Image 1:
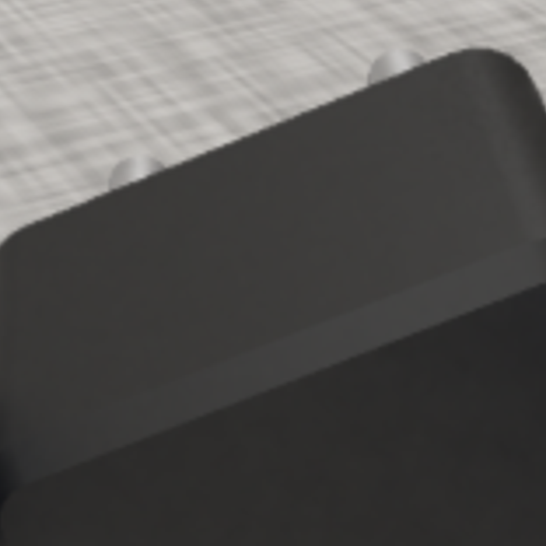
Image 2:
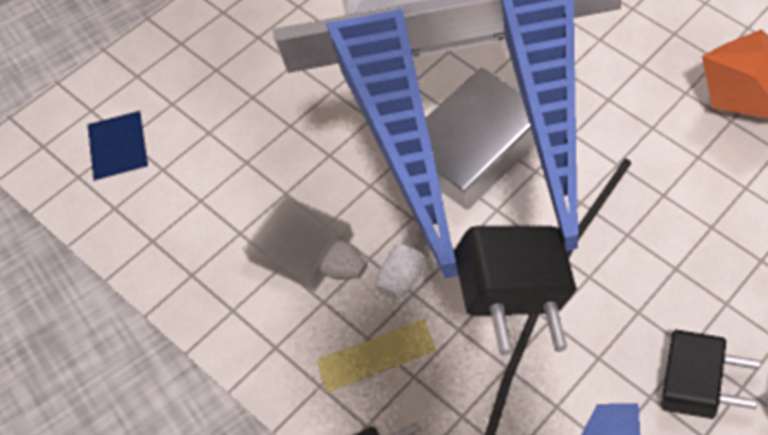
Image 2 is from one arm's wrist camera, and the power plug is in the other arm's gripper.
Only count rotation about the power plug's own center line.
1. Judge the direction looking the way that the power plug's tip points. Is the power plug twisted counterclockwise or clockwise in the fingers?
Counterclockwise
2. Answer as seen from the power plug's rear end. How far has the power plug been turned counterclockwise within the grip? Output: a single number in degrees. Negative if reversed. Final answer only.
24
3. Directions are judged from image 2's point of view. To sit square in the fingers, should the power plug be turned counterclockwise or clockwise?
Counterclockwise
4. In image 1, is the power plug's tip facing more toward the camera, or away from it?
Away
